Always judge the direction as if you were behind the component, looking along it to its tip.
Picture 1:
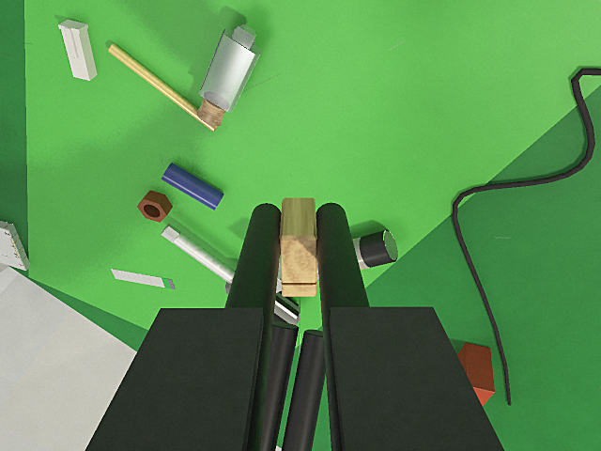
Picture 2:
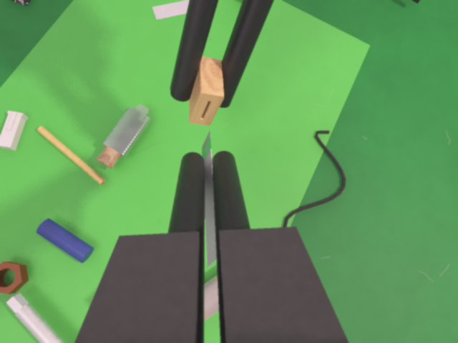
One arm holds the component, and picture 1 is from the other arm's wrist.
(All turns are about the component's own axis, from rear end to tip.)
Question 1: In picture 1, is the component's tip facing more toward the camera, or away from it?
Toward

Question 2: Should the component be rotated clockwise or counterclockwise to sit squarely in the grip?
Counterclockwise
